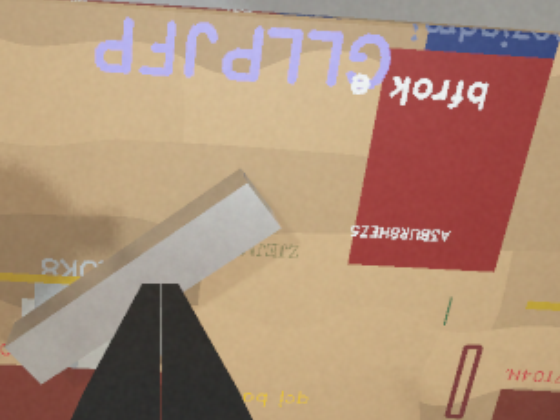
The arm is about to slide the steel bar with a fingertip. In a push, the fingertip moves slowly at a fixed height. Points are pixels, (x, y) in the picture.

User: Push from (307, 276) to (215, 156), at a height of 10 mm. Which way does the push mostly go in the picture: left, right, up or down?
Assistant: up

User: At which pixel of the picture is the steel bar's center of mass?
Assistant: (138, 278)

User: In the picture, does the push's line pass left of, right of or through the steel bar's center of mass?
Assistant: Right of it

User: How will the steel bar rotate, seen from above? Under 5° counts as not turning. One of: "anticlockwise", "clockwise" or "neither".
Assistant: anticlockwise
